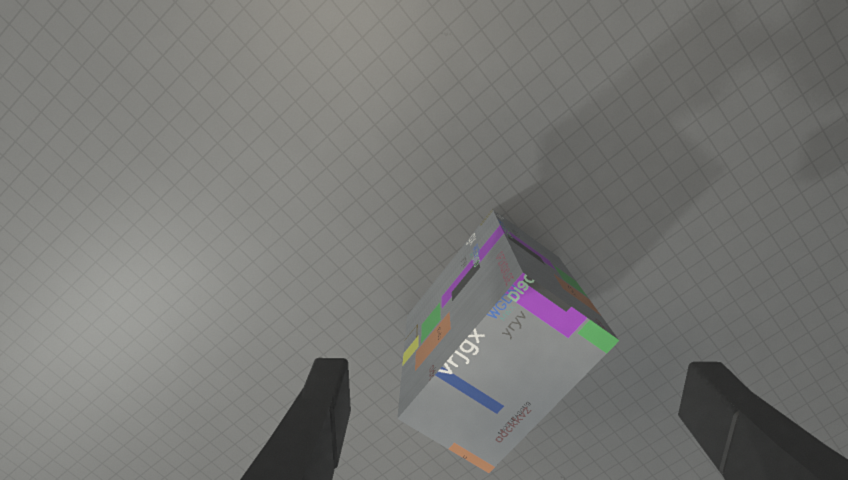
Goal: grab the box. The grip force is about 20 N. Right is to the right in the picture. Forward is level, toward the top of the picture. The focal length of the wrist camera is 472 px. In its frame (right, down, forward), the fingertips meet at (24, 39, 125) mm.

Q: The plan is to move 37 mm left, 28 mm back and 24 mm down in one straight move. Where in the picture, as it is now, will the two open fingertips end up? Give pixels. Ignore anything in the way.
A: (256, 411) and (520, 414)

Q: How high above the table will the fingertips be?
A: 60 mm

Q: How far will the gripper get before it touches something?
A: About 36 mm
